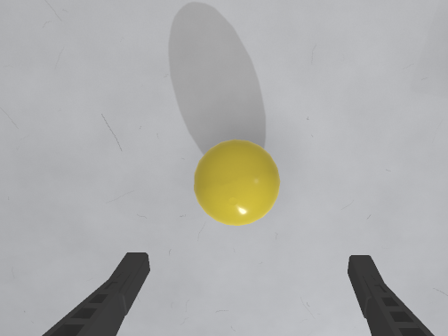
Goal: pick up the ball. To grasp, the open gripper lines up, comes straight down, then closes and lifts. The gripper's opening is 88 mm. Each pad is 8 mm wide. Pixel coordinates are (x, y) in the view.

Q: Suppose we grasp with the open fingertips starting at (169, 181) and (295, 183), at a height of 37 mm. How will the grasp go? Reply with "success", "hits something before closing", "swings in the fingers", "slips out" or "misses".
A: success
